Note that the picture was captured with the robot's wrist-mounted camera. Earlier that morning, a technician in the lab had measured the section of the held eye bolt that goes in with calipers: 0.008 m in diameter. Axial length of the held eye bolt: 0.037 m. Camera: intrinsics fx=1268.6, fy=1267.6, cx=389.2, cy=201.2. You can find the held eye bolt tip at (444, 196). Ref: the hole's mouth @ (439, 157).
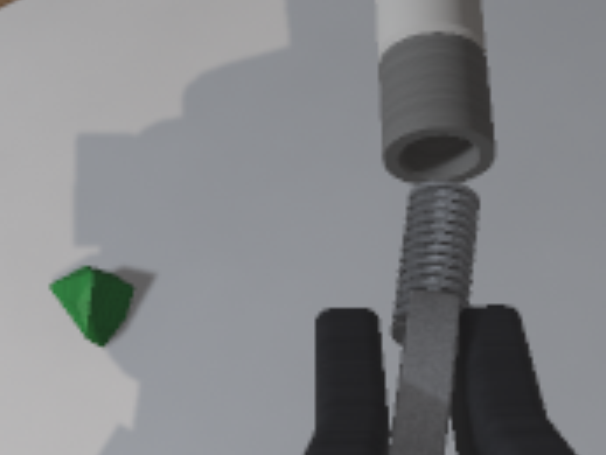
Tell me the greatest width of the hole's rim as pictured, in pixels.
76 px
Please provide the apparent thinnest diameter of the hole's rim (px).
39 px
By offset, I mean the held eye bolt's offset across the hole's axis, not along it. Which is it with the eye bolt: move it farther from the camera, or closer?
Move it farther from the camera, 2.6 mm.
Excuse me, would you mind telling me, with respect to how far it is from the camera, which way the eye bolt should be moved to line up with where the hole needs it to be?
Farther from the camera
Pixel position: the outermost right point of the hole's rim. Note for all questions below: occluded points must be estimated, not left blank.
(477, 155)
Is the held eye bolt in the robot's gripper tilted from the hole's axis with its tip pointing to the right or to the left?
right
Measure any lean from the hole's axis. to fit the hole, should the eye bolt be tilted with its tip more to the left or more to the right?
left
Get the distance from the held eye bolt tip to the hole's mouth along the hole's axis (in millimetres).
6.5 mm
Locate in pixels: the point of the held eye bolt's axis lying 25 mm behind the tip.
(418, 415)
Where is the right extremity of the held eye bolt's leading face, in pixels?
(479, 199)
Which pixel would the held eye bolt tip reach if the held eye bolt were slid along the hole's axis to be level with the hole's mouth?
(440, 145)
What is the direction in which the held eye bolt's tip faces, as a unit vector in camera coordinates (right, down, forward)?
[0.12, -0.87, 0.48]
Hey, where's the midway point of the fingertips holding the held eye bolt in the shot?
(414, 359)
